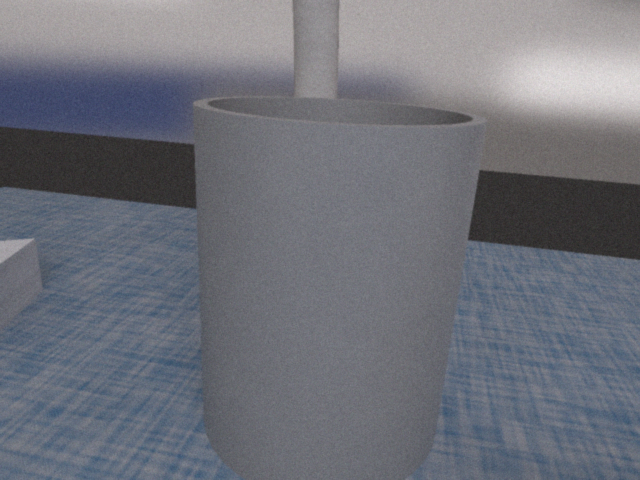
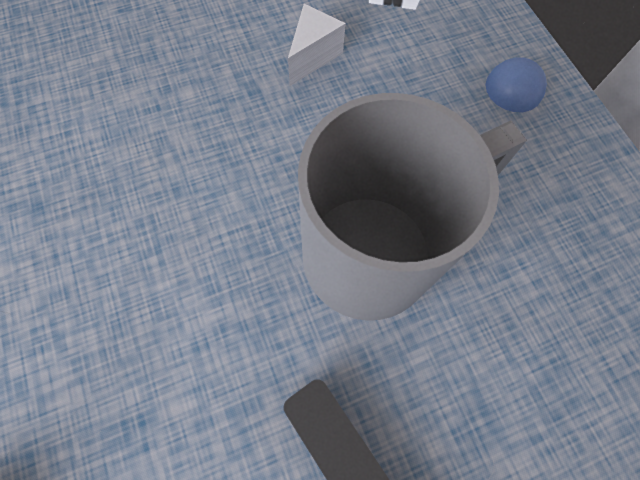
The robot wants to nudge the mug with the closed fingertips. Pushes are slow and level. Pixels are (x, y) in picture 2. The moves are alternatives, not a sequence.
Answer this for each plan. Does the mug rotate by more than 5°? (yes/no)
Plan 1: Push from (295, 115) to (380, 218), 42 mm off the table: no
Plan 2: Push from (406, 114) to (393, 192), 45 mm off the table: no
